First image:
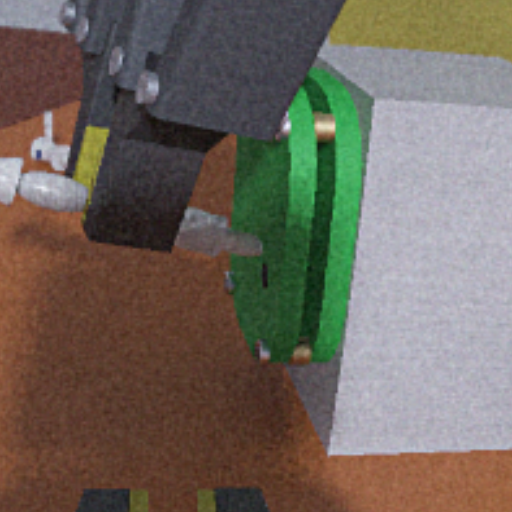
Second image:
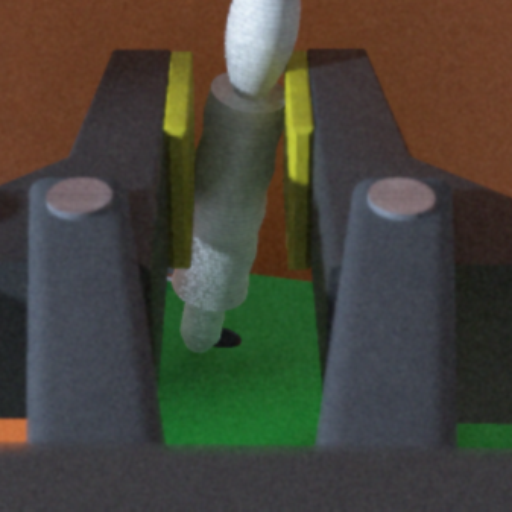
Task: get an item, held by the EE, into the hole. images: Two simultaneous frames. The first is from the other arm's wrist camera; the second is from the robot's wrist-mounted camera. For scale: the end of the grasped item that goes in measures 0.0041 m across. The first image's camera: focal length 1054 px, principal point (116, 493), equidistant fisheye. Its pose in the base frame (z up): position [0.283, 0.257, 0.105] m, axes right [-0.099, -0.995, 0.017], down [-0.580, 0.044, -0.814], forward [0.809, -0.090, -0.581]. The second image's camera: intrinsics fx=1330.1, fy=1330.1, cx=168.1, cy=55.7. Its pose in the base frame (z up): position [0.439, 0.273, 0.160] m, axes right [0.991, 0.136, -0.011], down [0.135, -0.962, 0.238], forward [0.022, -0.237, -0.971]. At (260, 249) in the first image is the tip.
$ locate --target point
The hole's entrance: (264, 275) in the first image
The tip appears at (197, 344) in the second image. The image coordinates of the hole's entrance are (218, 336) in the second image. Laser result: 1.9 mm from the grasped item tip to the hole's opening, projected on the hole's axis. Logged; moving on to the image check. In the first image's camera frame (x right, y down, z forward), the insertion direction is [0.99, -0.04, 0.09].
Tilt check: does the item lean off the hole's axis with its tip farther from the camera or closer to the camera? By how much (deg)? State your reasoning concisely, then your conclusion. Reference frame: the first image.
If it were straight, the item would be seen about 77° from end-on
It's seen about 72° from end-on
Its back end leans 77 - 72 = 5° closer to the camera, so its tip points farther from the camera
Final answer: 5 degrees farther

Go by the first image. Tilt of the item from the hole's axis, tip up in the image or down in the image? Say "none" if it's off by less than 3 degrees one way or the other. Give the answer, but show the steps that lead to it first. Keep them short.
Tip at (260, 249)
30 mm back along its center line: (94, 202)
If it were straight, that would be at (87, 251)
The difference has a component of 47.8 px up in the image
At about 5.87 px/mm, that's 47.8 / 5.87 = 8.1 mm
Its back end leans asin(8.1 / 30) = 16° that way, so its tip points down in the image
Final answer: Down

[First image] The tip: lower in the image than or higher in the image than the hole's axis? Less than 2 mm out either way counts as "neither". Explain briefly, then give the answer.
Tip at (260, 249), hole at (264, 275)
Gap along the axis ≈ 1.9 mm
Pushed straight in, it lands at (270, 249)
Its miss has a component of 26.7 px up in the image
Scale that way ≈ 5.62 px/mm
Offset = 26.7 / 5.62 = 4.8 mm
Final answer: Higher

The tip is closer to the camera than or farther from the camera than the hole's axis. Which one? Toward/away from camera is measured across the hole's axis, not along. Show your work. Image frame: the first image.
The first image: tip at (260, 249), hole at (264, 275)
The second image: tip at (197, 344), hole at (218, 336)
Let g be the gap along the axis, d the offset away from the first image's camera, and s the offset downward in the first image
s ≈ -4.8 mm
In the first image it looks 0.7 mm out along the axis: 0.97 g + 0.23 d = 0.7
In the second image it looks -1.9 mm across the axis (right is positive): 0.88 d - 0.48 s = -1.9
Solving: g = 1.9 mm, d = -4.8 mm
Final answer: Closer
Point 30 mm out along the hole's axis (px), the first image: (96, 278)
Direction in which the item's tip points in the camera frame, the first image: [0.95, 0.20, 0.24]
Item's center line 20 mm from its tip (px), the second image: (230, 184)
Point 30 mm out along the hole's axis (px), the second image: (261, 62)
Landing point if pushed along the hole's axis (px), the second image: (195, 361)
